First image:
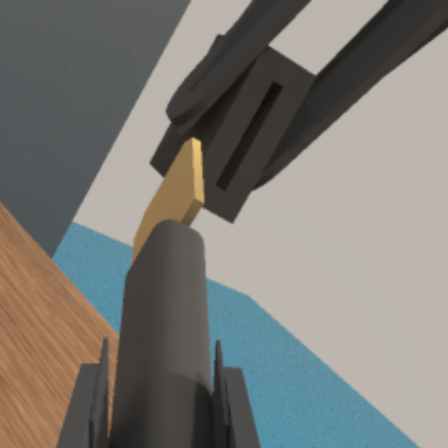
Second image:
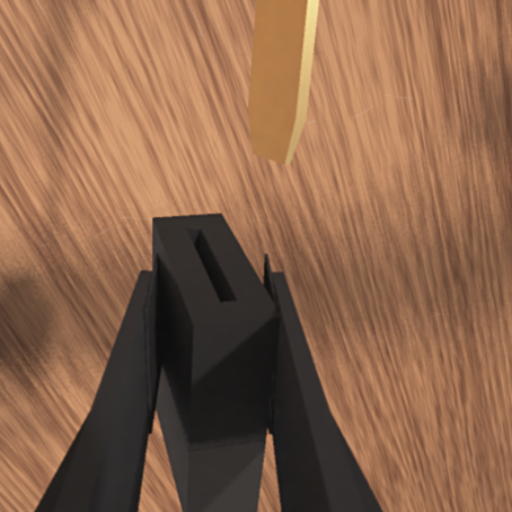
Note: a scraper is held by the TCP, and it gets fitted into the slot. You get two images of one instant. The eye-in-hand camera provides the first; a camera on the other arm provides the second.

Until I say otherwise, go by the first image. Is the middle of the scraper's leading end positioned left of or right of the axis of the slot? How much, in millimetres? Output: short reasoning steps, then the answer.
Tip at (166, 178), slot at (248, 137)
Gap along the axis ≈ 11.6 mm
Pushed straight in, it lands at (156, 169)
Its miss has a component of 91.3 px left
Scale that way ≈ 4.41 px/mm
Offset = 91.3 / 4.41 = 20.7 mm
So: 20.7 mm left

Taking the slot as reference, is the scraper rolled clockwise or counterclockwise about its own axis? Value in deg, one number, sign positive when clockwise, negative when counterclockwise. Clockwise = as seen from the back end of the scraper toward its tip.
-1

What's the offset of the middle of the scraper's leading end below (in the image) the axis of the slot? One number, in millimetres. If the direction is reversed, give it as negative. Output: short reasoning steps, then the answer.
Tip at (166, 178), slot at (248, 137)
Gap along the axis ≈ 11.6 mm
Pushed straight in, it lands at (156, 169)
Its miss has a component of 29.3 px down in the image
Scale that way ≈ 4.66 px/mm
Offset = 29.3 / 4.66 = 6.3 mm
So: 6.3

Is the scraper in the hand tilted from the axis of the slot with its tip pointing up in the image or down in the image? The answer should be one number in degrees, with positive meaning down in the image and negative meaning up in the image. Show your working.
Tip at (166, 178)
50 mm back along its center line: (163, 282)
If it were straight, that would be at (221, 232)
The difference has a component of 50.0 px down in the image
At about 5.9 px/mm, that's 50.0 / 5.9 = 8.5 mm
Its back end leans asin(8.5 / 50) = 10° that way, so its tip points up in the image
So: -10

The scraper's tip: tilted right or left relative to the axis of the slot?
right

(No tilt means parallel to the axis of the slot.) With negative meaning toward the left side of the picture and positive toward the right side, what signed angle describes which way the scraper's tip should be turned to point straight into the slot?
-11°
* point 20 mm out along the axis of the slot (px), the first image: (273, 150)
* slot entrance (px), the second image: (209, 261)
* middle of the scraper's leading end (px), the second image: (270, 159)
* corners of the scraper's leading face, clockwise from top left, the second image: (252, 153), (257, 153), (289, 165), (284, 165)
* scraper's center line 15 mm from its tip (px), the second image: (277, 73)
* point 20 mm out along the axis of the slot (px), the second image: (215, 148)
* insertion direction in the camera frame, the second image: [-0.05, 0.84, 0.55]
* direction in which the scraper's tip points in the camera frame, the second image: [-0.07, 0.95, 0.32]
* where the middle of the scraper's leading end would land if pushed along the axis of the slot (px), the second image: (264, 215)

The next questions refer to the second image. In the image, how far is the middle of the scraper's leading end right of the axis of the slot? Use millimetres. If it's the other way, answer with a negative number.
9.4
